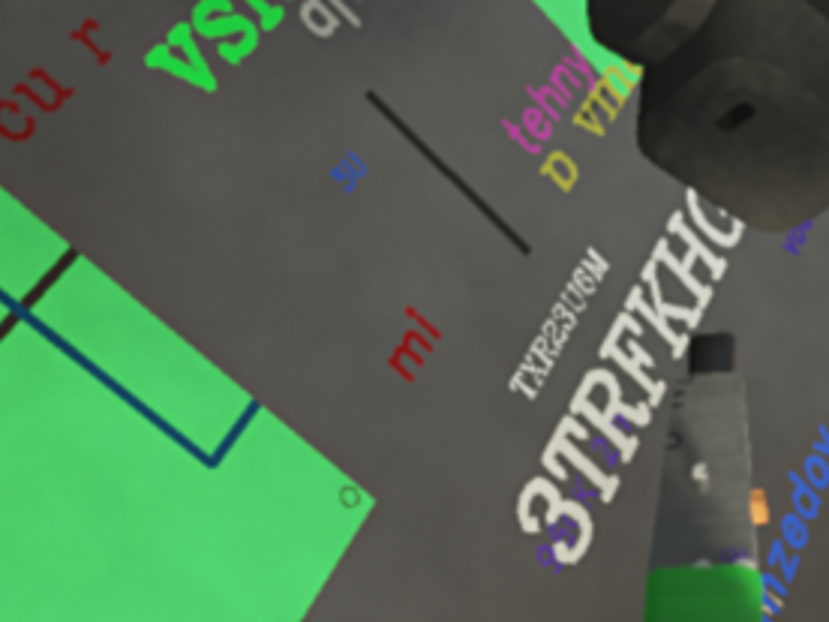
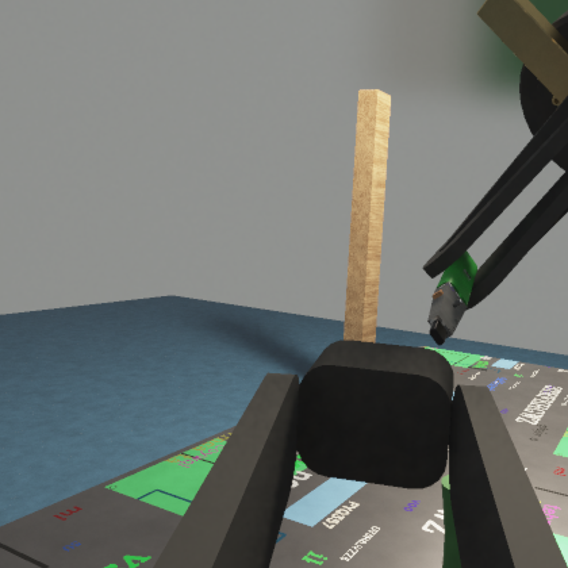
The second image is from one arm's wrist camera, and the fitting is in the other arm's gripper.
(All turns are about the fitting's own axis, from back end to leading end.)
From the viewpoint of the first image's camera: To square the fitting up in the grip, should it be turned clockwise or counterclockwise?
Clockwise
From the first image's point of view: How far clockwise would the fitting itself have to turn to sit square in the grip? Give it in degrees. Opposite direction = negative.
9
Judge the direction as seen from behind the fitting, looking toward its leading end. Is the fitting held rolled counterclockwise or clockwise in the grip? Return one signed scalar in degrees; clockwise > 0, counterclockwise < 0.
-9
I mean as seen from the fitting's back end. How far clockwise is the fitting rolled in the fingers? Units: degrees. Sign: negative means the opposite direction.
-9
